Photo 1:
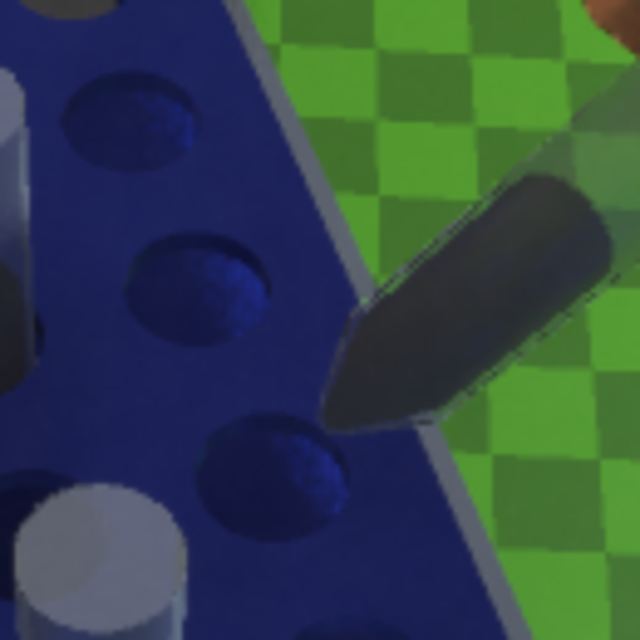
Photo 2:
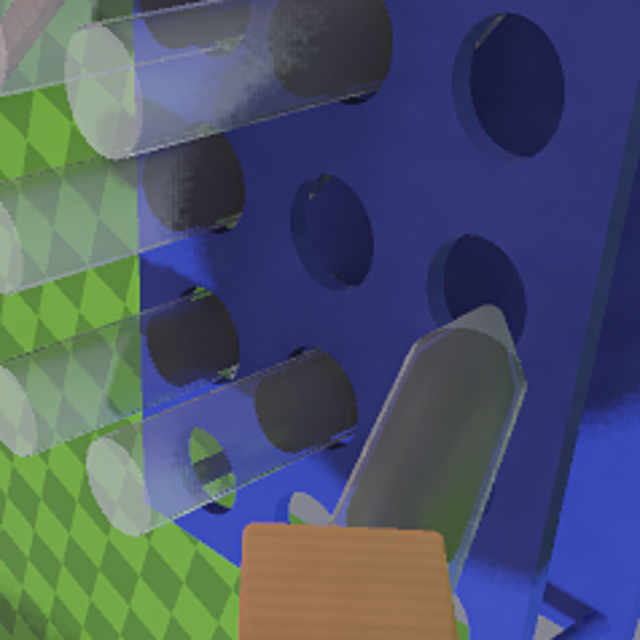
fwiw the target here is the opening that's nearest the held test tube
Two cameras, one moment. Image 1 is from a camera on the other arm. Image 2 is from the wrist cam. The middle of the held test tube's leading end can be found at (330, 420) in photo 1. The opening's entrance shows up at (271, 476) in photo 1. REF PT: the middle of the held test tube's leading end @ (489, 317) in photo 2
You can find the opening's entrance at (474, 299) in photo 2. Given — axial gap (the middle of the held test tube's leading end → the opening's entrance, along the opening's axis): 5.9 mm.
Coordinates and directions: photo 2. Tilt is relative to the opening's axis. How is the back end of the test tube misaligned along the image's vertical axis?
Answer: Tilted down

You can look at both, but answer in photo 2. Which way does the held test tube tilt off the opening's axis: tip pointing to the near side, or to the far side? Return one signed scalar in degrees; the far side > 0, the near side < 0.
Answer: 16

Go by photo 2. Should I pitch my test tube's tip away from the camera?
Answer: No.

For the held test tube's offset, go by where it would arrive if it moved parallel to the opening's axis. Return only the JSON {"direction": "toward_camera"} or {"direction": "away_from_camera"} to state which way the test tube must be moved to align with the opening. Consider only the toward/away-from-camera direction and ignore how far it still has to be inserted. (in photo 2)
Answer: {"direction": "away_from_camera"}

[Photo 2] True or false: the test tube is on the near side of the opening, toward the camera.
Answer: True
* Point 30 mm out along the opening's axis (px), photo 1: (289, 320)
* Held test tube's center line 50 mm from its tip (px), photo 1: (611, 186)
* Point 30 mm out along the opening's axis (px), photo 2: (321, 363)
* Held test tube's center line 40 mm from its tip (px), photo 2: (407, 517)
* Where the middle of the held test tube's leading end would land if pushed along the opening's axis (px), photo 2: (517, 305)
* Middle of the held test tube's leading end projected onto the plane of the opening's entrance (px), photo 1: (325, 449)
